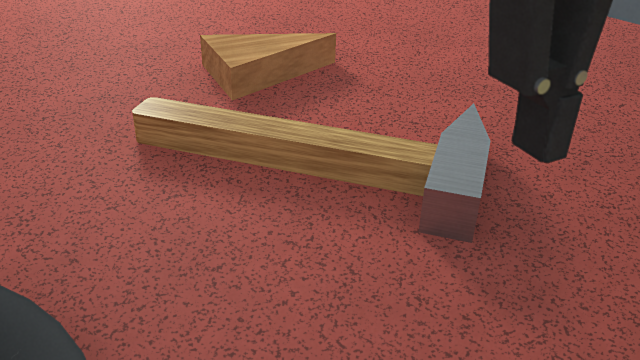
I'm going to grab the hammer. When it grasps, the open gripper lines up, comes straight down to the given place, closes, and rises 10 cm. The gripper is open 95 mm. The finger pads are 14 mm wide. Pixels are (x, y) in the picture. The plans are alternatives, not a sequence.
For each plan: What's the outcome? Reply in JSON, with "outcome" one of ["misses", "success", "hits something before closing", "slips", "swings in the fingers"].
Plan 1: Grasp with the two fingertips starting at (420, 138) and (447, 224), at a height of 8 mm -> {"outcome": "hits something before closing"}
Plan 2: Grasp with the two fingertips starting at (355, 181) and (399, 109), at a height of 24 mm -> {"outcome": "misses"}
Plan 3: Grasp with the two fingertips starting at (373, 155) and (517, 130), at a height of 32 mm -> {"outcome": "misses"}
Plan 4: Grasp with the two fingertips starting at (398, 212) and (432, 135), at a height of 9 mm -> {"outcome": "success"}
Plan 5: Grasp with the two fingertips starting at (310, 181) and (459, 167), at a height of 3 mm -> {"outcome": "hits something before closing"}
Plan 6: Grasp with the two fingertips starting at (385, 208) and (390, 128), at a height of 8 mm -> {"outcome": "swings in the fingers"}
